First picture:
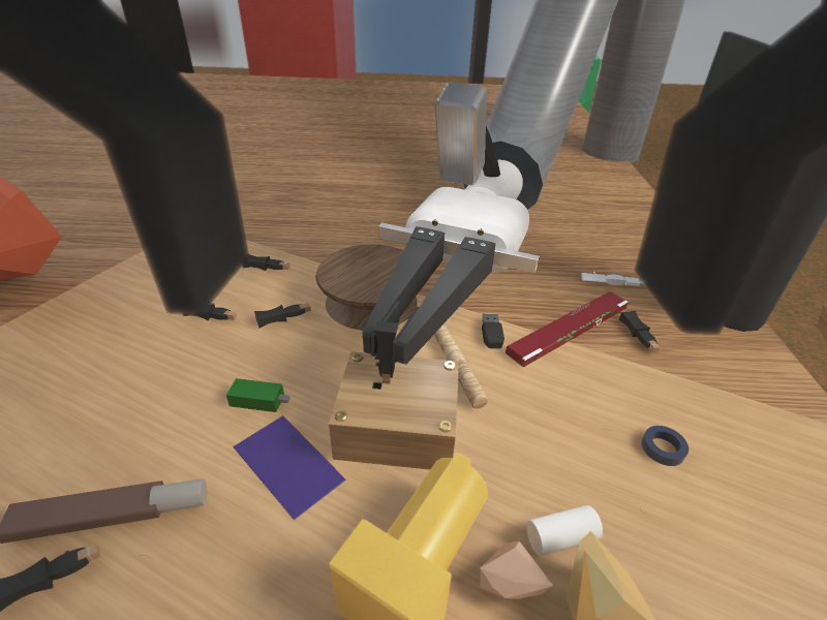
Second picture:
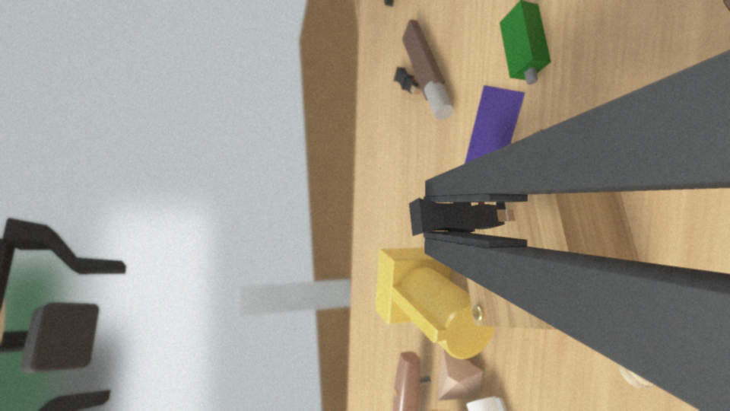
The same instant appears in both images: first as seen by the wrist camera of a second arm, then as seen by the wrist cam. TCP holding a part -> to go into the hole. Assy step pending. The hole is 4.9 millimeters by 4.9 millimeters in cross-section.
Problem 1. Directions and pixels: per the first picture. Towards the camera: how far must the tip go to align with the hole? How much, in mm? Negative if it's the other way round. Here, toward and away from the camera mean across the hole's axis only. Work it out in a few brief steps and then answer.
The first picture: tip at [386, 381], hole at [377, 385]
The second picture: tip at [510, 216], hole at [500, 207]
Let g be the gap along the axis, d the offset away from the first picture's camera, and s the offset to the right in the first picture
s ≈ 5.7 mm
In the first picture it looks 2.5 mm out along the axis: 0.69 g + 0.72 d - 0.01 s = 2.5
In the second picture it looks -3.4 mm out along the axis: 0.77 g - 0.58 d - 0.27 s = -3.4
Solving: g = 0.1 mm, d = 3.4 mm
Answer: 3.4
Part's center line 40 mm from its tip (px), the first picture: [386, 327]
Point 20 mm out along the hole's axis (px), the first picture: [376, 360]
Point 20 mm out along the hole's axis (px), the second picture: [457, 206]
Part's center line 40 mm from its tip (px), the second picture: [417, 217]
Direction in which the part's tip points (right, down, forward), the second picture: [0.94, 0.00, 0.33]
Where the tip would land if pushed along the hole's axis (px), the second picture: [510, 216]
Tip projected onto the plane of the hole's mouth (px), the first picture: [386, 381]
